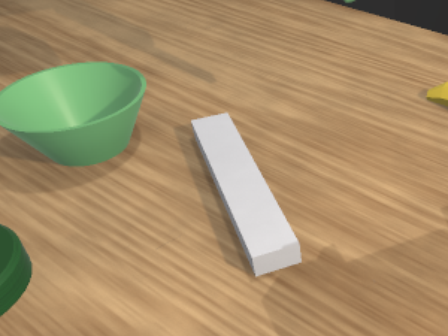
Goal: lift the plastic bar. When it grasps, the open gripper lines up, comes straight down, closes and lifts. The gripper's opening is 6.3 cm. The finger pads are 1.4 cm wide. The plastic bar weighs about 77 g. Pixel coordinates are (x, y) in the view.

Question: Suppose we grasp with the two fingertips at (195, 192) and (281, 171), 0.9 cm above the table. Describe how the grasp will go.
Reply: It's held firmly, and lifts cleanly.
